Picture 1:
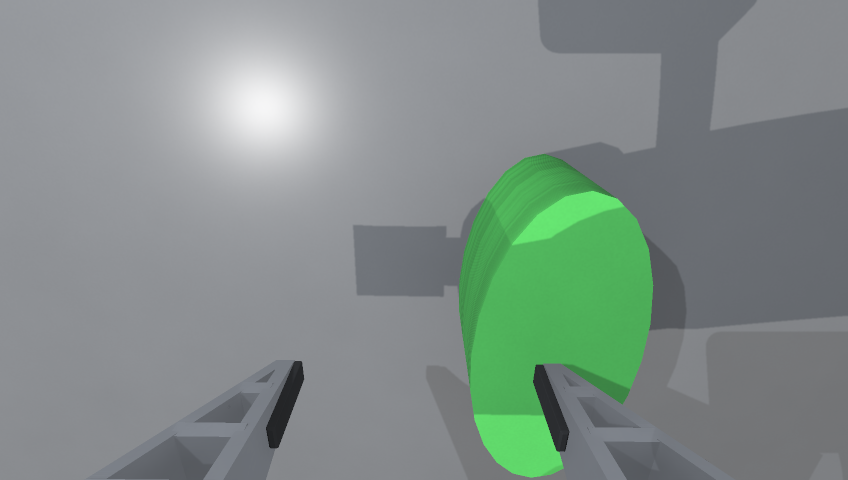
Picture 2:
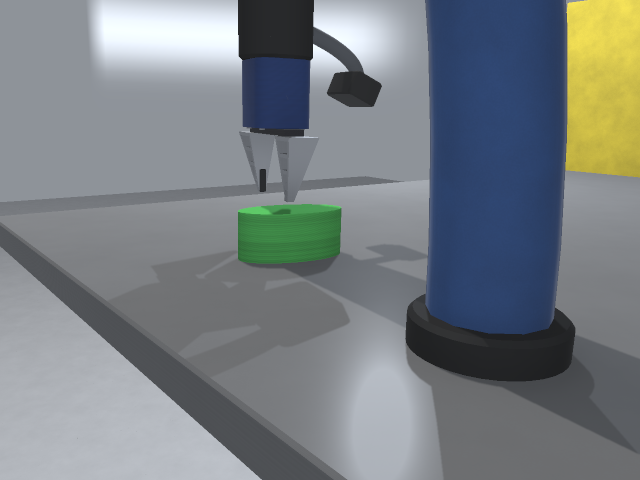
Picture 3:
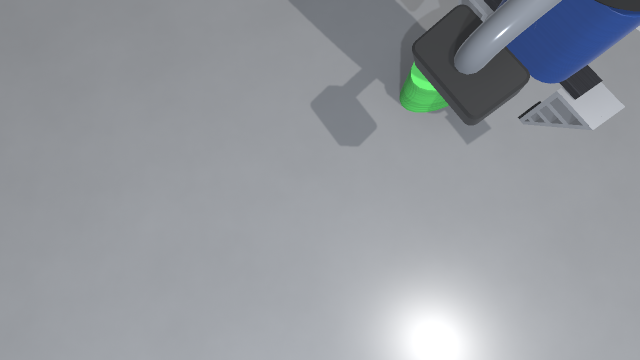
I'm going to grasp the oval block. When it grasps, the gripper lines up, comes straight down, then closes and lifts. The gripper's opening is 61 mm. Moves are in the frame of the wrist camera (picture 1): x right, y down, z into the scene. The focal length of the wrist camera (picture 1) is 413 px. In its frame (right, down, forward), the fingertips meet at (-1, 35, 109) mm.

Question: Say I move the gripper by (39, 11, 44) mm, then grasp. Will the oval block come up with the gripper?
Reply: Yes
